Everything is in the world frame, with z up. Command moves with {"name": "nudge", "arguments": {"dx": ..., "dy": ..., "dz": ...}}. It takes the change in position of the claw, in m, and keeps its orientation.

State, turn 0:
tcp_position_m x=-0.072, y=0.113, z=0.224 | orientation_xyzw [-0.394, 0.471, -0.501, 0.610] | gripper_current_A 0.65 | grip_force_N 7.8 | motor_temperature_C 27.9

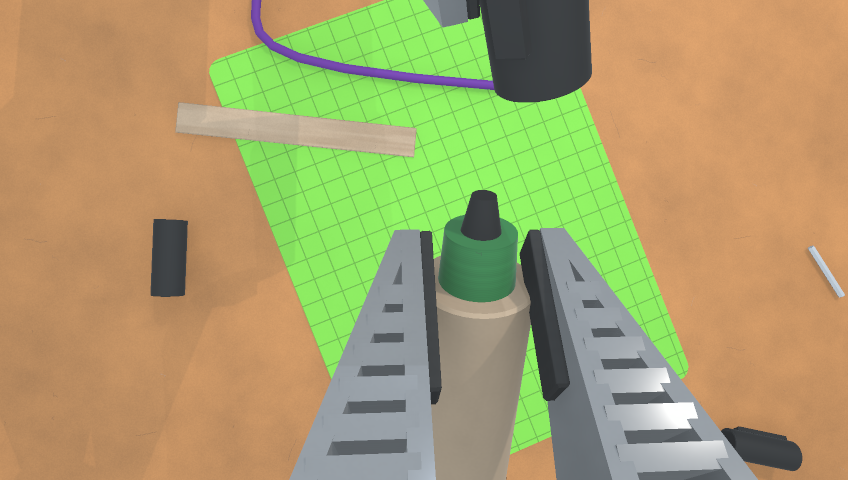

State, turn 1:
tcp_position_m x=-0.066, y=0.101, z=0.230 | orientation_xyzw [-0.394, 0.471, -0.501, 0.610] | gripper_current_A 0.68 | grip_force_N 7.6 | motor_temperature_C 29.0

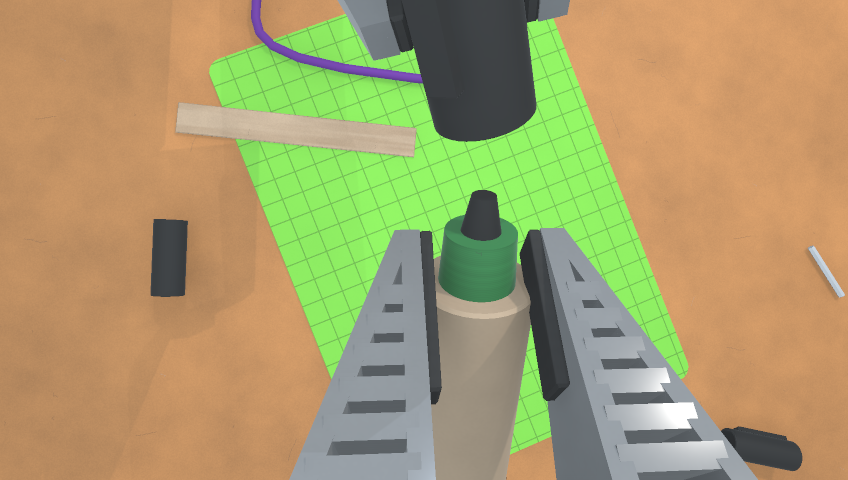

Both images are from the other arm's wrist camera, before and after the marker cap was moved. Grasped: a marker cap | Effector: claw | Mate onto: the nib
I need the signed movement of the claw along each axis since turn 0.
x=0.006, y=-0.012, z=0.006
